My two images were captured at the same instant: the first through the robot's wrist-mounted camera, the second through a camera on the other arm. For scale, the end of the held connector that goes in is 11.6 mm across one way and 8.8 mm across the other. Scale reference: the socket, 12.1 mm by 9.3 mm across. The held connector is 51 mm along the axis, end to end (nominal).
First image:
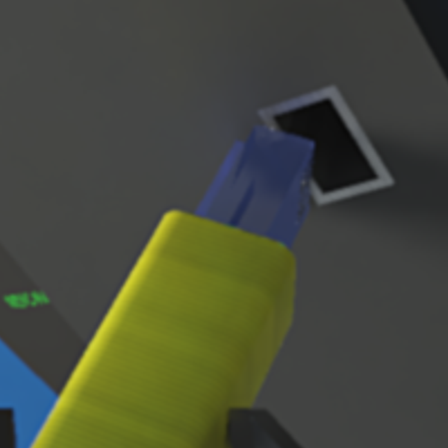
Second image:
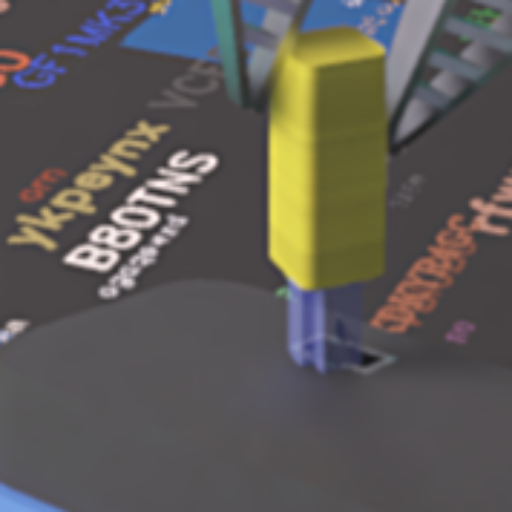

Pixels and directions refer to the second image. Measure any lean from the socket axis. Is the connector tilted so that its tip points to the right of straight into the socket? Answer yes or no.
yes
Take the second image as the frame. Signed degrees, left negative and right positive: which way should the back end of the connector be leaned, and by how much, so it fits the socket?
+6°
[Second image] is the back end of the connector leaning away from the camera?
no
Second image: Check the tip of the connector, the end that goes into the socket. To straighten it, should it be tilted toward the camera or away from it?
Toward the camera
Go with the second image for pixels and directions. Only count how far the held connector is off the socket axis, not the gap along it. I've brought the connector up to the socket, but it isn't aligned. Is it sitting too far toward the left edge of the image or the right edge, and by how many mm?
The left edge, 2.5 mm
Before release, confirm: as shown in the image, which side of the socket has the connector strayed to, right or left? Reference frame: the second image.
Left
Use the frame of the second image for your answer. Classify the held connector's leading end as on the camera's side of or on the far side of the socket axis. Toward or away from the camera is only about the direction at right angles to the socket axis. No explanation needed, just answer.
camera's side
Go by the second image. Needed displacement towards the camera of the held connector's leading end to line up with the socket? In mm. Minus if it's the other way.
-4.5
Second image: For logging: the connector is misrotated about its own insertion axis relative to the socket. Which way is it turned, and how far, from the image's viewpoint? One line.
clockwise 32 degrees
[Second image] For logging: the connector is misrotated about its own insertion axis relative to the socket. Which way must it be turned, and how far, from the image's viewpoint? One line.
counterclockwise 32 degrees
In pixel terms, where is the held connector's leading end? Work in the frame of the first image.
[283, 167]
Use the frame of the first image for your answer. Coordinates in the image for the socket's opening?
[326, 147]
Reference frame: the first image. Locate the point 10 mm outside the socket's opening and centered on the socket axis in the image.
[310, 209]
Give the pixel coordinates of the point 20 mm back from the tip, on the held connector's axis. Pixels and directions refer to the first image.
[212, 302]
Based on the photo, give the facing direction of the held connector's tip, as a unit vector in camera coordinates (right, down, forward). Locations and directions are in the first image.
[0.43, -0.73, 0.53]
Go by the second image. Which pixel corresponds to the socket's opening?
[342, 353]
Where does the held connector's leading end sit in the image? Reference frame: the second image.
[327, 352]
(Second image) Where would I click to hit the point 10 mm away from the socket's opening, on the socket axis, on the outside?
[350, 292]
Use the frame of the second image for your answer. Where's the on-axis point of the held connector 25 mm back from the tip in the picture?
[327, 207]
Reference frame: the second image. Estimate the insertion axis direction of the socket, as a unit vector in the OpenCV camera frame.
[-0.12, 0.99, 0.12]
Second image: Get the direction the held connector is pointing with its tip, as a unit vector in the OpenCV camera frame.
[0.00, 0.96, 0.30]
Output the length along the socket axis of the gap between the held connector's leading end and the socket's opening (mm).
1.3
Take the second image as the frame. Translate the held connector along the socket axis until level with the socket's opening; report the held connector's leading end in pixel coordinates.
[326, 360]
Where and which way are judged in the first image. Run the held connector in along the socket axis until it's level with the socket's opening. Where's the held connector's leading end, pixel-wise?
[285, 159]
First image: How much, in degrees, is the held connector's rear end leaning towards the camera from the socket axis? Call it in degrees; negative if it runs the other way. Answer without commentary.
-8
